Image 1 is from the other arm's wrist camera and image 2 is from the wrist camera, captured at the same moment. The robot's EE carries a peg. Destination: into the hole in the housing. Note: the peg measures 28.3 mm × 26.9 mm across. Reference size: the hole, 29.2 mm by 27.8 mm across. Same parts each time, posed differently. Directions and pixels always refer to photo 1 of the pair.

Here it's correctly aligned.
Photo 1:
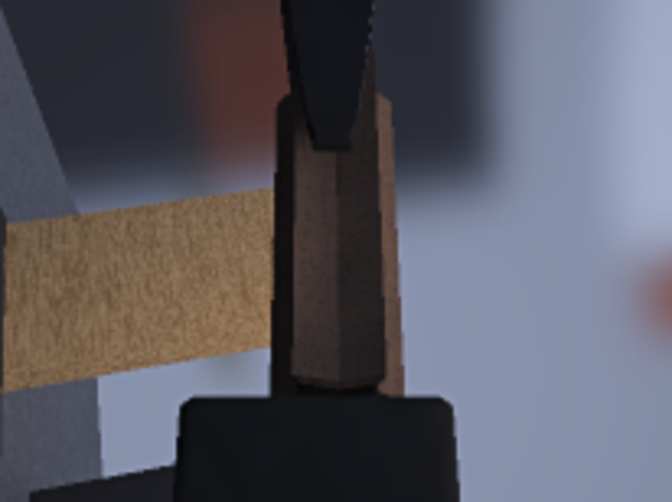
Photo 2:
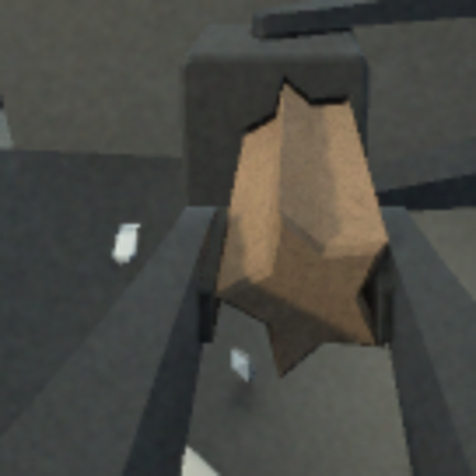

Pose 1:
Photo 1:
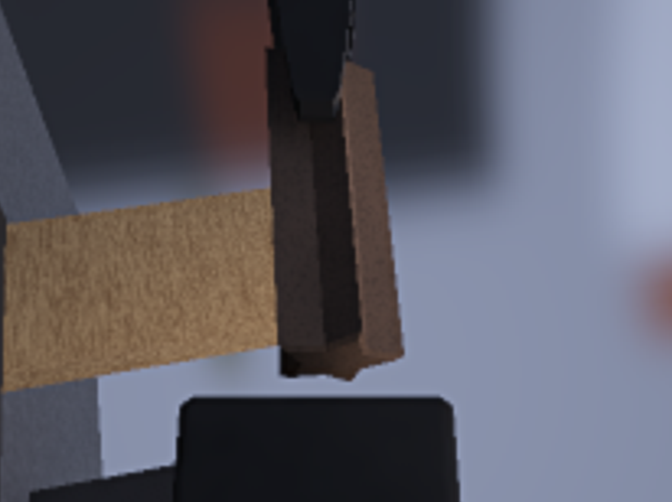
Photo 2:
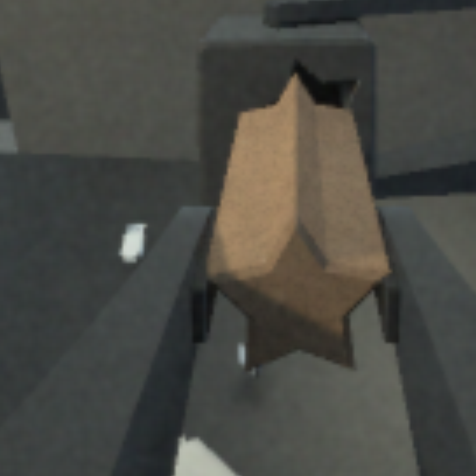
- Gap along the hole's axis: 14.2 mm

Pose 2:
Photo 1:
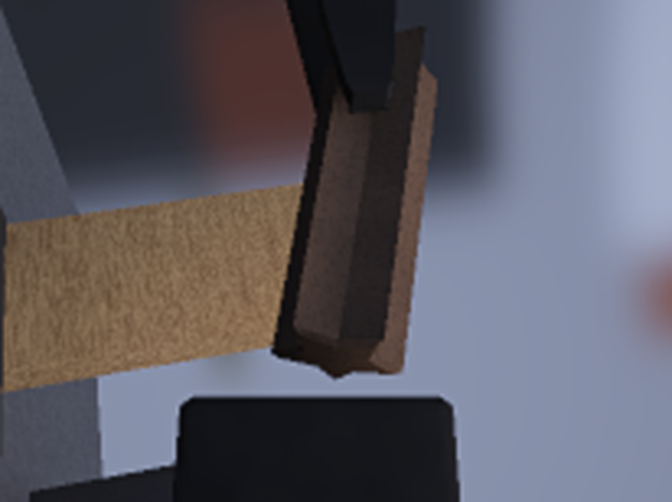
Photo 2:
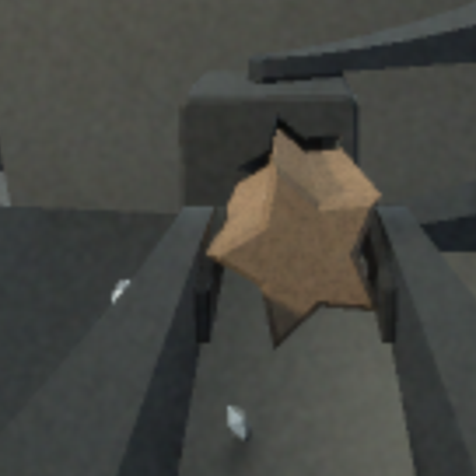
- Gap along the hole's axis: 13.1 mm
